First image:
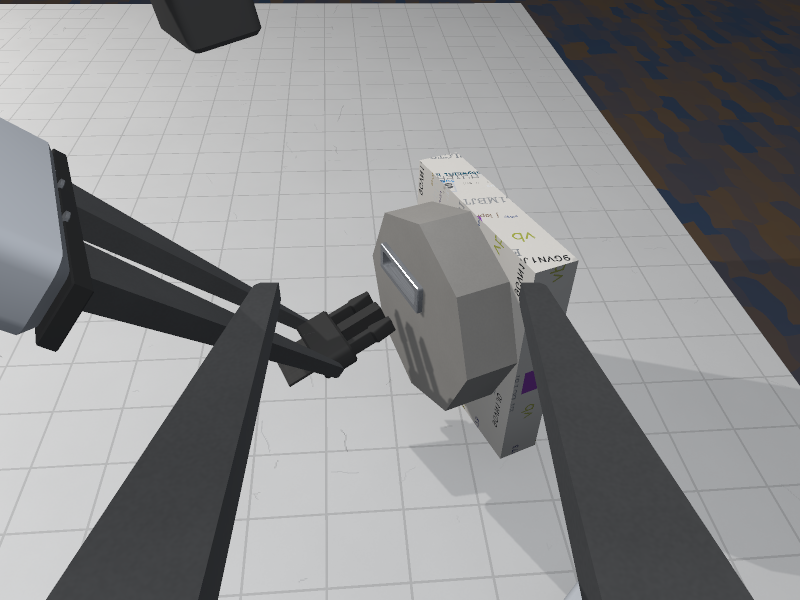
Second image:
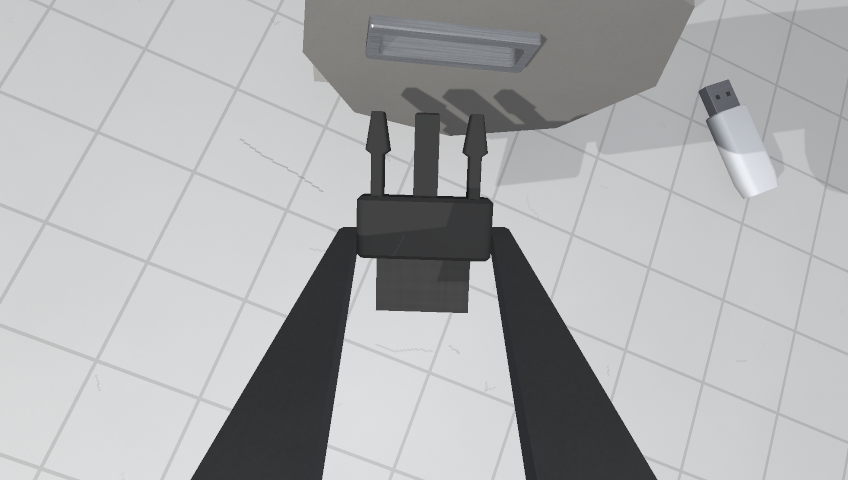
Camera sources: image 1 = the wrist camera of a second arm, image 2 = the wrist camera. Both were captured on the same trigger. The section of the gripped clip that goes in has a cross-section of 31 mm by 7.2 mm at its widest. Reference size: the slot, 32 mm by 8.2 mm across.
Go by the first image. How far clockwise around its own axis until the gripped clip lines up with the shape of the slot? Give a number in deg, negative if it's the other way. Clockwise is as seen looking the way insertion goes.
10

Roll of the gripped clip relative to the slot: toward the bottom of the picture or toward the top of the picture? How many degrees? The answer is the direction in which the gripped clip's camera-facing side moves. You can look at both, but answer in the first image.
10 degrees up

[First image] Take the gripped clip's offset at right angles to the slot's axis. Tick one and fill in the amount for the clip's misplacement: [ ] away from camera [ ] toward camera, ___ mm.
Away from camera, 13.5 mm

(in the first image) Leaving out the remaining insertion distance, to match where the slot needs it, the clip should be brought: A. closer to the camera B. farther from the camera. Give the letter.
A

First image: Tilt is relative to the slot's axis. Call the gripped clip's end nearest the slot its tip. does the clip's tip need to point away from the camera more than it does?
yes
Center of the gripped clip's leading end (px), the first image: (381, 310)
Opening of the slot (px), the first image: (398, 277)
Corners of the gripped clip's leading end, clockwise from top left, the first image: (366, 290), (390, 318), (396, 330), (372, 301)
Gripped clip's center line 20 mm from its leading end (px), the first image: (343, 333)
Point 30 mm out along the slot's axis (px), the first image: (334, 295)
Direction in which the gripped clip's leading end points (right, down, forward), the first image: [0.84, -0.52, 0.15]
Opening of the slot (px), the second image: (451, 52)
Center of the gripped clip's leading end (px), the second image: (427, 113)
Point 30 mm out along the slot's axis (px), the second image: (451, 182)
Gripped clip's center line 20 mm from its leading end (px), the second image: (425, 192)
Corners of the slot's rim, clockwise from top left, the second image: (381, 34), (526, 49), (513, 67), (378, 54)
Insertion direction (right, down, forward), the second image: [0.01, -0.99, 0.17]
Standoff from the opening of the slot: 7.1 mm
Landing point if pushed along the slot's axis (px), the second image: (427, 87)
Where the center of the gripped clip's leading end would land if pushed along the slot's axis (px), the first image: (395, 305)

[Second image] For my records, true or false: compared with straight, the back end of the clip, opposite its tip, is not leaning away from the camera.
False
